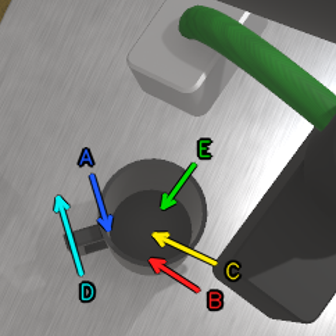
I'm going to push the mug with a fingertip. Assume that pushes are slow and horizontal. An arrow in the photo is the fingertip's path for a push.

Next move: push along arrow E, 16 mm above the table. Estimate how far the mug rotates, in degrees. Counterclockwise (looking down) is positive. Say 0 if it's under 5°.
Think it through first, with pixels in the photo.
The push goes from [193, 164] to [163, 207].
In the photo, it goes mostly down.
The center of mass is at [144, 226]. Projected to the push's height, it's at [143, 230].
The push's line passes through the center of mass.
Pushing down, through the center of mass, slides it with almost no turn.
Answer: 0
